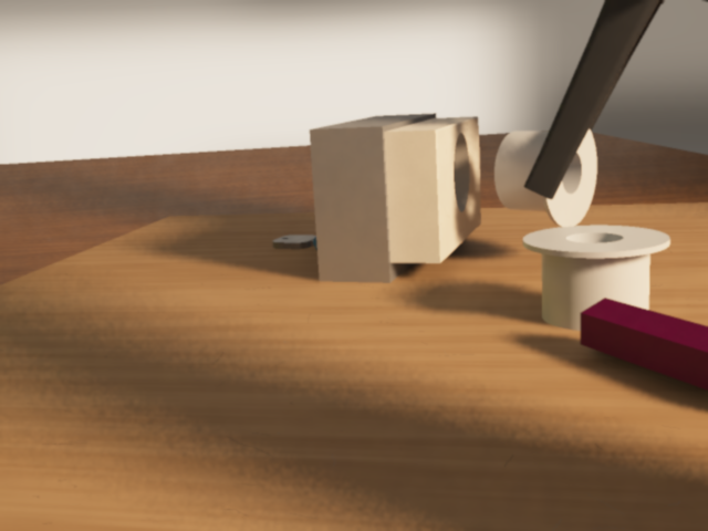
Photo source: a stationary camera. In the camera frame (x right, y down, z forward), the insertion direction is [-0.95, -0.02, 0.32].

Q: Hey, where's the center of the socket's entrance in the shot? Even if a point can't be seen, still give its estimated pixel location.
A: (461, 172)
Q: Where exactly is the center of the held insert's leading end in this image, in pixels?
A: (515, 170)
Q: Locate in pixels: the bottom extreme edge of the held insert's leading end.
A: (513, 209)
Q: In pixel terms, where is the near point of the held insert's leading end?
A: (494, 170)
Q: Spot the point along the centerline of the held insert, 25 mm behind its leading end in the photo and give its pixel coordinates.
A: (563, 172)
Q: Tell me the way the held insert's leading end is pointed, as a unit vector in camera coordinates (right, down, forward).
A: [-0.75, -0.10, 0.65]
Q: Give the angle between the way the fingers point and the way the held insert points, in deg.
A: 66°
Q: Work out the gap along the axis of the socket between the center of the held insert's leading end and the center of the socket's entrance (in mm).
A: 24.9 mm
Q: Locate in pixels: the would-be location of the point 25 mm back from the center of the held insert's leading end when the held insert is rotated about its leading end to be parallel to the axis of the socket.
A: (569, 169)
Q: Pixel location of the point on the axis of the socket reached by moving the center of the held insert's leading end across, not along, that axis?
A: (513, 171)
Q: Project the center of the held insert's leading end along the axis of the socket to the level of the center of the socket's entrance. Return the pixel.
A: (463, 171)
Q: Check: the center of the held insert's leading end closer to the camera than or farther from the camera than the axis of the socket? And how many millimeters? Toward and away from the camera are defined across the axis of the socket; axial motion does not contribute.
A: Hard to tell from this view: somewhere between 1.0 mm farther and 12.0 mm farther. I'd look again from closer, or from another side.
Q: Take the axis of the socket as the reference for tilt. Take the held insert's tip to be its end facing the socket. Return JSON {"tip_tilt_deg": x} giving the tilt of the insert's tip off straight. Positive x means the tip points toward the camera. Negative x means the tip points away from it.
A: {"tip_tilt_deg": -22}
